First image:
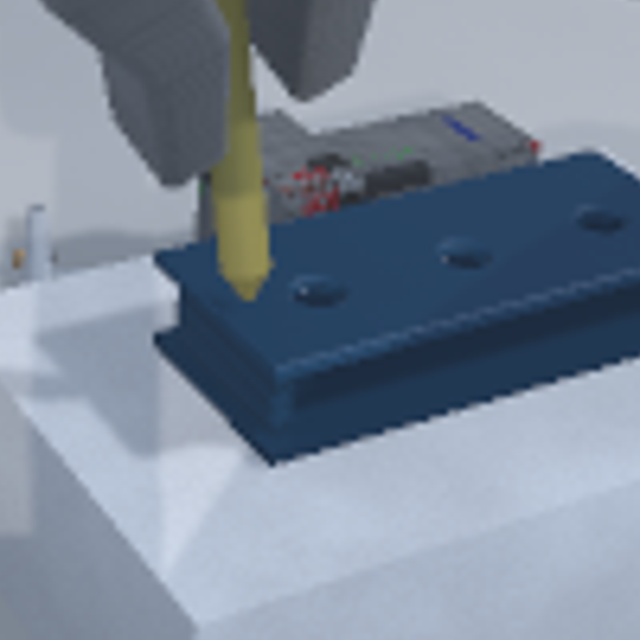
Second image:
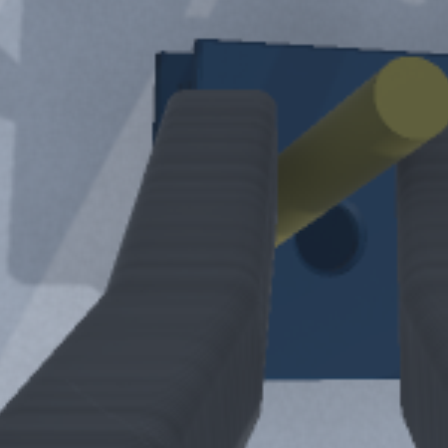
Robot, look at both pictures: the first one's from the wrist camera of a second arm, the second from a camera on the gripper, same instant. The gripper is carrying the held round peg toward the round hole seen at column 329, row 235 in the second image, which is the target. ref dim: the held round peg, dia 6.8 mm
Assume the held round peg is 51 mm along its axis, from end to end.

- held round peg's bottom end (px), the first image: [248, 297]
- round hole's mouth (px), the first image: [317, 291]
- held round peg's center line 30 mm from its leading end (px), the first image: [226, 78]
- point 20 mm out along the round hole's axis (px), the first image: [328, 158]
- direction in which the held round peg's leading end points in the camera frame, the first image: [0.11, 0.87, 0.48]
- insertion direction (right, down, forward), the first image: [-0.03, 0.80, 0.60]
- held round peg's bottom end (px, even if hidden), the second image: [235, 234]
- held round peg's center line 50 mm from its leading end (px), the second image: [408, 102]
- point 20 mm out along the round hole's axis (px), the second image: [407, 231]
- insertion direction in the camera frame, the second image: [-0.39, 0.22, 0.89]
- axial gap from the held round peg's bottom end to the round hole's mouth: 0.18 cm
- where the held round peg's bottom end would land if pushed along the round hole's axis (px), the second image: [229, 234]
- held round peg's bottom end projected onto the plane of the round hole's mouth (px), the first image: [247, 309]
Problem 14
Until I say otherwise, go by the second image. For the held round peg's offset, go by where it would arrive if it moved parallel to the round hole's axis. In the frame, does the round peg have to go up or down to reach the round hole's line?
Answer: It has to go down in the frame.
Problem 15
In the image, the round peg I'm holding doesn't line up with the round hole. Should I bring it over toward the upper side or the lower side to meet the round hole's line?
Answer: lower
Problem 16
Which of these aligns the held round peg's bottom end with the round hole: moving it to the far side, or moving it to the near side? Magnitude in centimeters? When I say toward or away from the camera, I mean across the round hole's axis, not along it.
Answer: far side, 1.11 cm
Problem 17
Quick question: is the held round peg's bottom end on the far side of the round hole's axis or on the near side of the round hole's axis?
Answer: near side
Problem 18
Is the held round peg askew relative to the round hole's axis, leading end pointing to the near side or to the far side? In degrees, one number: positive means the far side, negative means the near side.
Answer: 2.3
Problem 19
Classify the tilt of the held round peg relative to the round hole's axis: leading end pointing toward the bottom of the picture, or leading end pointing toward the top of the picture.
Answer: down
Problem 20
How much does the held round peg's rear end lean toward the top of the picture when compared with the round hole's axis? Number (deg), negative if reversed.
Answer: 11.0
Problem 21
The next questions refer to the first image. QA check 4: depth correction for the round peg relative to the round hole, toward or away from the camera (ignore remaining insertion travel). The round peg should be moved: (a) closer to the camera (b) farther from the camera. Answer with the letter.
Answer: b
